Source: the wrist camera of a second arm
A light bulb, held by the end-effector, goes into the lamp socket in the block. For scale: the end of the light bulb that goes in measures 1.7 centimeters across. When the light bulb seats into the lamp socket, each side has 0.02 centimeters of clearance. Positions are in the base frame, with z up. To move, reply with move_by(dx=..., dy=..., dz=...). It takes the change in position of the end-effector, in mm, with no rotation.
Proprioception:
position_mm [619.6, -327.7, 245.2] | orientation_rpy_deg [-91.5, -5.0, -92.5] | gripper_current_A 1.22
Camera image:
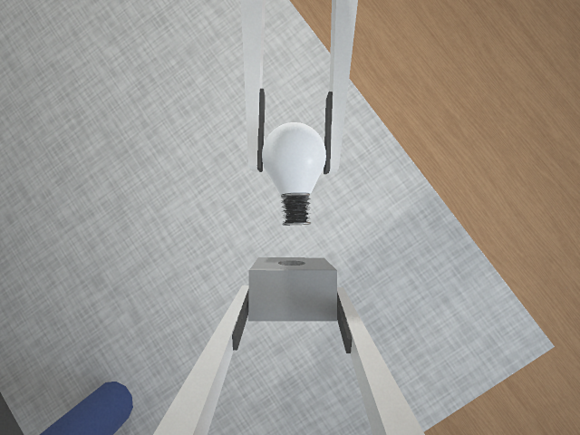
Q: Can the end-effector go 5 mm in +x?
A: move_by(dx=5.0, dy=0.0, dz=0.0)
